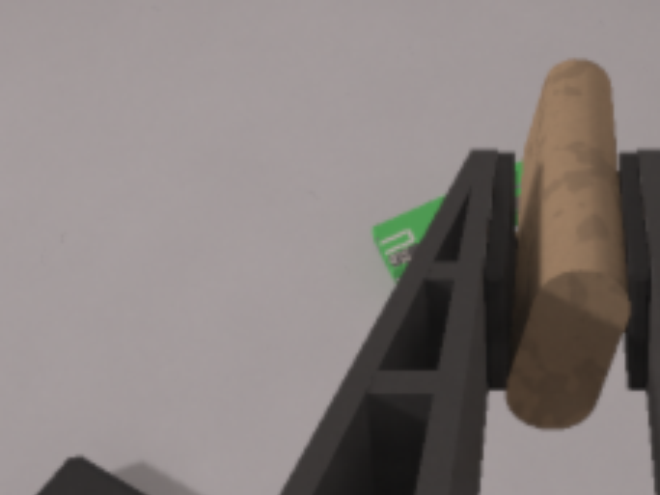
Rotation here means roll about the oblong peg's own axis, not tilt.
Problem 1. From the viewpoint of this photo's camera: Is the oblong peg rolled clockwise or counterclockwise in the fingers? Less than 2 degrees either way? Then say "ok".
clockwise
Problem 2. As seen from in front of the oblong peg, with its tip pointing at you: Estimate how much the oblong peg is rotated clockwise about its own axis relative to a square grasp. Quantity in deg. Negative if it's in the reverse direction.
-15
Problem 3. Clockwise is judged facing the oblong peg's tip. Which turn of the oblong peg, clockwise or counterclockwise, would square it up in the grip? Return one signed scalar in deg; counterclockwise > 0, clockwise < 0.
-15
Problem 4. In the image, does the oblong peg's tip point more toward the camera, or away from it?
away
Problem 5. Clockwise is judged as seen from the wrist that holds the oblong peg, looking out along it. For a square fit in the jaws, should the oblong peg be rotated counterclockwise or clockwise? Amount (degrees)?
15 degrees counterclockwise
